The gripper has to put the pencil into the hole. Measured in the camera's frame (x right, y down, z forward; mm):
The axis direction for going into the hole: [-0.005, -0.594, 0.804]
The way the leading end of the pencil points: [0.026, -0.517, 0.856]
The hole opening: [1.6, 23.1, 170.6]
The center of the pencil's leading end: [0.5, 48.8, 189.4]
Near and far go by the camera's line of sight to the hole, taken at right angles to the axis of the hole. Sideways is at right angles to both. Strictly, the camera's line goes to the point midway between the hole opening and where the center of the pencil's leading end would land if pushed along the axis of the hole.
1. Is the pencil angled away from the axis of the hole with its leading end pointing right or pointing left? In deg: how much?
right, 2 degrees
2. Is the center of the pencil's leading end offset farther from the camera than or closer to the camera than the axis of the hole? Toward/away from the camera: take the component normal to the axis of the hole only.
farther
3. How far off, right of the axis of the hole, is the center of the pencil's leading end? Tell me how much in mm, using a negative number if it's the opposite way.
-1
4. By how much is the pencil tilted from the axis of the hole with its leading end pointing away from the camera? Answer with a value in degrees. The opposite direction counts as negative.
+5
